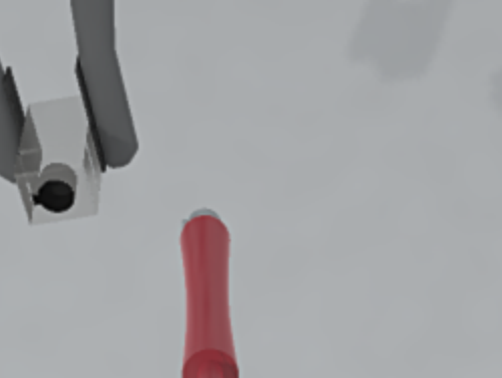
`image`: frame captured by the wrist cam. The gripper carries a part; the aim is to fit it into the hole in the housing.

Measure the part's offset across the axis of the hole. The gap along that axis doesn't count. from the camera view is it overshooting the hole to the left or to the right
to the right
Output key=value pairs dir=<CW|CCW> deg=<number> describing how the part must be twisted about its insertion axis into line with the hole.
dir=CCW deg=10
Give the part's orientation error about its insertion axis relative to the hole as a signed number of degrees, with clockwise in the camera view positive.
10°
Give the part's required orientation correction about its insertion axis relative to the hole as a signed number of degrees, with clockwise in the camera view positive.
-10°
